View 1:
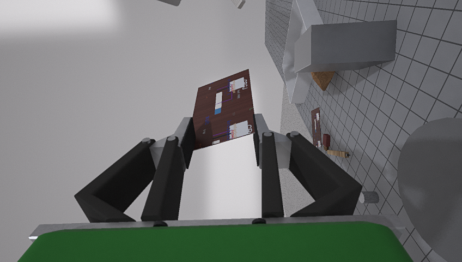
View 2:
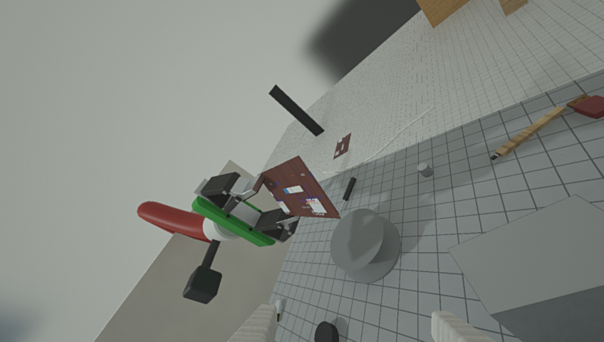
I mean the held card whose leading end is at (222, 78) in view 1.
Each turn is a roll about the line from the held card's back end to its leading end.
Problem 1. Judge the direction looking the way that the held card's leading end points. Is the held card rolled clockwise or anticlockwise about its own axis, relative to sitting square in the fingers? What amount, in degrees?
19° anticlockwise
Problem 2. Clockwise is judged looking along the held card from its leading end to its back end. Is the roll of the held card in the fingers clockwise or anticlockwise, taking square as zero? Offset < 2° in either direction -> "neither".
clockwise
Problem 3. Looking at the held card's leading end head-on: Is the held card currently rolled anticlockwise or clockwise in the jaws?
clockwise
